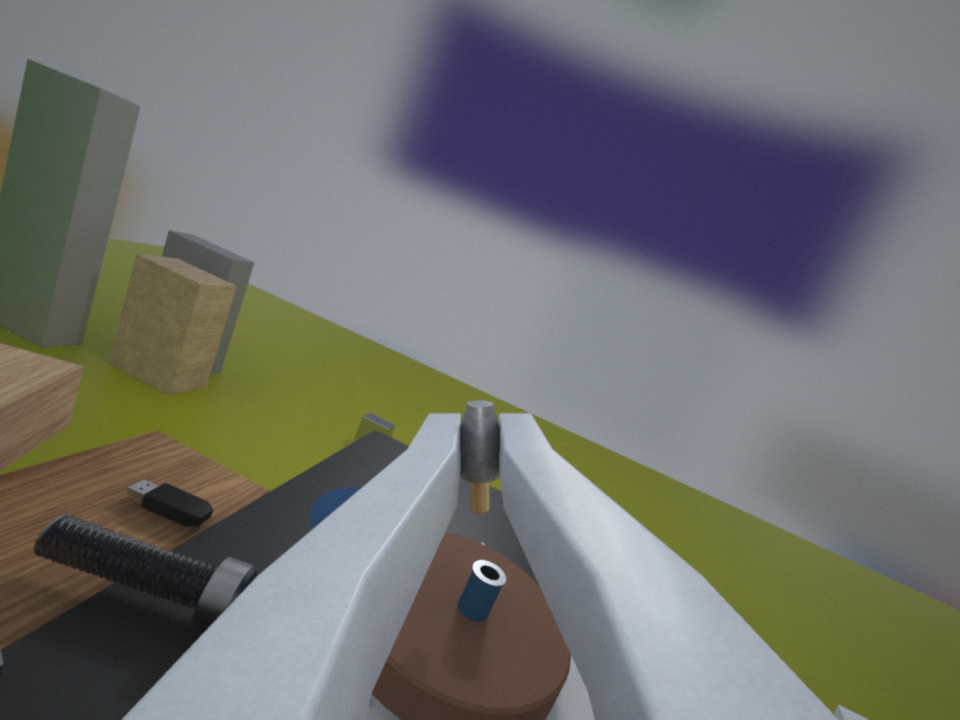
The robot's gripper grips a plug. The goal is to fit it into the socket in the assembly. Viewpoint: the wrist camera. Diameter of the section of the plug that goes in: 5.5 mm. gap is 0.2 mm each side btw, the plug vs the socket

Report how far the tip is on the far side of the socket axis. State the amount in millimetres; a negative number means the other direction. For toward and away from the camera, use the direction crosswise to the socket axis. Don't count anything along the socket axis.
10
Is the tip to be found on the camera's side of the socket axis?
no
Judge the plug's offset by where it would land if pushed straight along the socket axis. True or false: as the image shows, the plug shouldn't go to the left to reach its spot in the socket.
True
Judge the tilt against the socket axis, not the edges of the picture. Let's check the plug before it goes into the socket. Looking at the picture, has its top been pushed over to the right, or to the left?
Left
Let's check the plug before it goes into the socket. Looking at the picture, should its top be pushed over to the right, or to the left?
Right
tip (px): (480,510)
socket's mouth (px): (489,572)
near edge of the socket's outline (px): (487,578)
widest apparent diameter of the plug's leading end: 13 px
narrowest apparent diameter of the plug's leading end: 6 px
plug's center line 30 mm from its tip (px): (480,410)
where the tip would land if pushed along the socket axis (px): (467,539)
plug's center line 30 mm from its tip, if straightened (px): (520,418)
